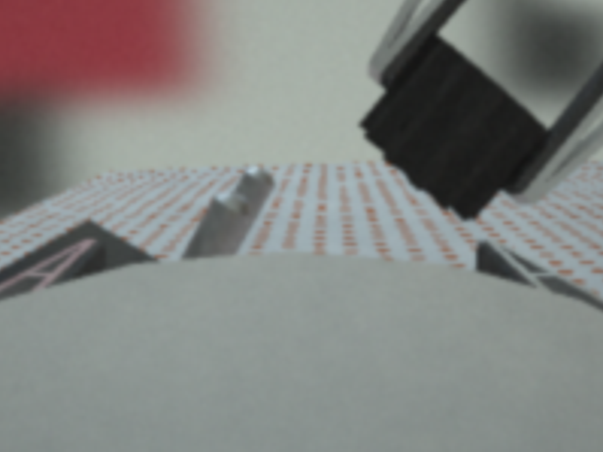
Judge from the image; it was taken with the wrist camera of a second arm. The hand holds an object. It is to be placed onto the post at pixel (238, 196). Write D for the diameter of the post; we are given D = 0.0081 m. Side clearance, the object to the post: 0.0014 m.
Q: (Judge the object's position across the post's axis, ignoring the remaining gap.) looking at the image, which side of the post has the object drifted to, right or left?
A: right

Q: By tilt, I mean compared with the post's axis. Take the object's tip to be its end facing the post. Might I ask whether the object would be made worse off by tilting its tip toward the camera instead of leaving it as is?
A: No

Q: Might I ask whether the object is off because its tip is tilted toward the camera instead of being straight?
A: No

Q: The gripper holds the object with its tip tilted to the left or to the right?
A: The tip is tilted to the left.
